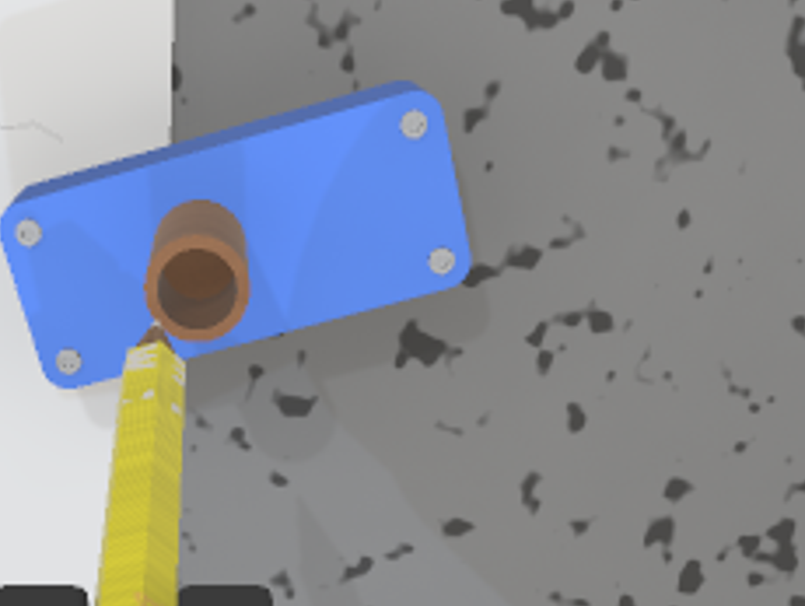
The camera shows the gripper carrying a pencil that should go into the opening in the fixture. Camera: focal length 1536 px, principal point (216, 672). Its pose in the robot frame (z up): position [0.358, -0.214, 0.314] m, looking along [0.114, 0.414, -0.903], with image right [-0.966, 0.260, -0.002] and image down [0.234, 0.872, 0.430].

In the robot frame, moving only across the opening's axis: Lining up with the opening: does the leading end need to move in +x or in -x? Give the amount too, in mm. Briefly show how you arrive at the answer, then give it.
Move right ≈ 5.6 mm, along [-0.97, 0.26, 0.00]
Move down in the image ≈ 0.0 mm, along [0.26, 0.97, 0.00]
x: 5.6 × -0.97 + 0.0 × 0.26 = -5.4 mm
Answer: -x, 5.4 mm
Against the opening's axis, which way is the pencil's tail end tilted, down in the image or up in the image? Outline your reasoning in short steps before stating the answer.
Leading end at (156, 323)
50 mm back along its center line: (143, 490)
If it were straight, that would be at (140, 418)
The difference has a component of 74.2 px down in the image
At about 8.03 px/mm, that's 74.2 / 8.03 = 9.2 mm
Its tail end leans asin(9.2 / 50) = 11° that way, so its leading end points up in the image
Answer: down
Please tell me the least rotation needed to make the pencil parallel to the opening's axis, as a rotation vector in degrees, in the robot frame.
[10, -3, 0]
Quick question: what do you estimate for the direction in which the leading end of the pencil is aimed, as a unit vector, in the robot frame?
[-0.05, -0.18, -0.98]
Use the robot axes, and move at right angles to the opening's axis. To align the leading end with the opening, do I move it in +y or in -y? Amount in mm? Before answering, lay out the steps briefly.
Move right ≈ 5.6 mm, along [-0.97, 0.26, 0.00]
Move down in the image ≈ 0.0 mm, along [0.26, 0.97, 0.00]
y: 5.6 × 0.26 + 0.0 × 0.97 = 1.5 mm
Answer: +y, 1.5 mm
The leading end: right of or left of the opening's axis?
left
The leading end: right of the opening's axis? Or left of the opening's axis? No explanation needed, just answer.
left
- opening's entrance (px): (197, 289)
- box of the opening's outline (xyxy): [157, 248, 236, 329]
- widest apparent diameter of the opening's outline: 81 px
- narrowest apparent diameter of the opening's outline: 80 px
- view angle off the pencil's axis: 23°
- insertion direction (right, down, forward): [0.00, -0.43, 0.90]
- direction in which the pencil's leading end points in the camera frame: [0.00, -0.59, 0.81]
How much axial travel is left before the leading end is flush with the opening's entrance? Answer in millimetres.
Unclear when looking along the axis: about 18 to 45 mm. A side view would settle it.
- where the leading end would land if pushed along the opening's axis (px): (162, 289)
